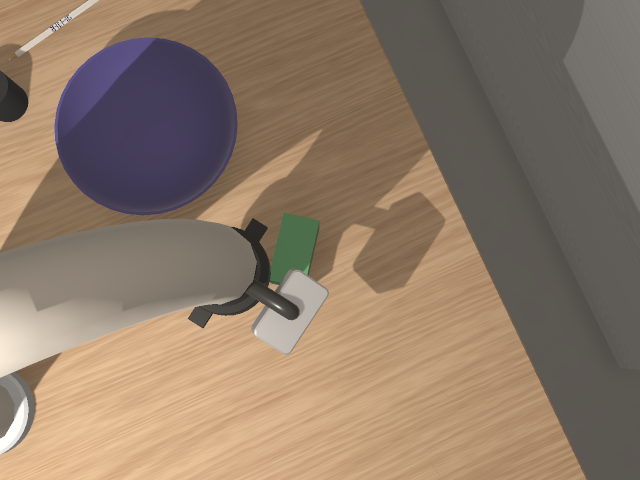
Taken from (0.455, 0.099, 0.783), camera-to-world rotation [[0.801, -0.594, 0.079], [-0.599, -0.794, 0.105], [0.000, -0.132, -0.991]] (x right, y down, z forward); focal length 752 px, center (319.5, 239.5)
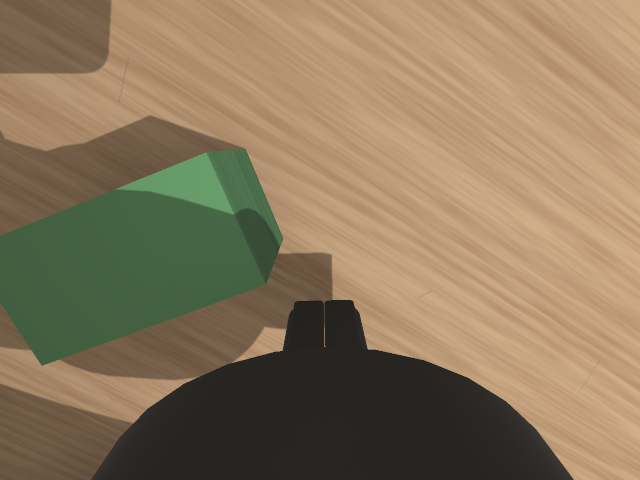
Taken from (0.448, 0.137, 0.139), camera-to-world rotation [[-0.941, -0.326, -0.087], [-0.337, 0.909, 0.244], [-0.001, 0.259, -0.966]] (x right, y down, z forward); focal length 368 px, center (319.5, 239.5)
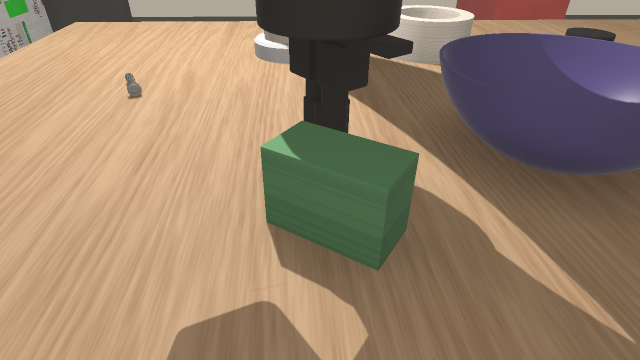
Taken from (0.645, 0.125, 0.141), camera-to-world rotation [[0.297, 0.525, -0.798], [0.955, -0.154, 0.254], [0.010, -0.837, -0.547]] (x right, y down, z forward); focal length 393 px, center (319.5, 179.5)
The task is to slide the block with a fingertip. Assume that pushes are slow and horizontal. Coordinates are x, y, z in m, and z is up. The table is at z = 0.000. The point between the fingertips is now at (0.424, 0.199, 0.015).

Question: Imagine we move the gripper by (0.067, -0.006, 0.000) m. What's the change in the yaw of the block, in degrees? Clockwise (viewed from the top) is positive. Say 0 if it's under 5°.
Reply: 16
